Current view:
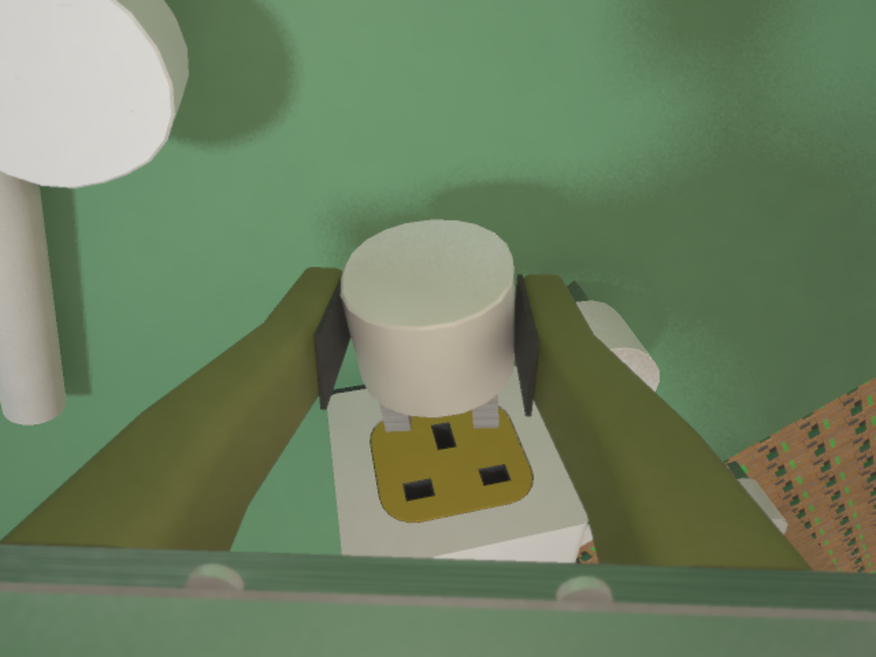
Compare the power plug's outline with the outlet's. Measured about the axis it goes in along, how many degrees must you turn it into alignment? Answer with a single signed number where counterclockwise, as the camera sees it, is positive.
+14 degrees
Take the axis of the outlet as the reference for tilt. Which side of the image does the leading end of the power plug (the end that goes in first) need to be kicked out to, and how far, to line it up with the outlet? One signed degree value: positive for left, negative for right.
5°
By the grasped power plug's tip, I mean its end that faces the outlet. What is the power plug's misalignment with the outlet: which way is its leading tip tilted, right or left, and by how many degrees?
Right, 5 degrees
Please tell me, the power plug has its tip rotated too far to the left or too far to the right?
Too far to the right.
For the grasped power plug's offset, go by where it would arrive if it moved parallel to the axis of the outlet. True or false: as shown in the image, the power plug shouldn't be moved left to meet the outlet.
True
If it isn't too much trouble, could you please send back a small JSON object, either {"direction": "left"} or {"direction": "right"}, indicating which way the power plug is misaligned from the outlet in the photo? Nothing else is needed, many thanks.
{"direction": "left"}
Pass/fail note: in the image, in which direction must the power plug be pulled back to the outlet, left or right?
Right
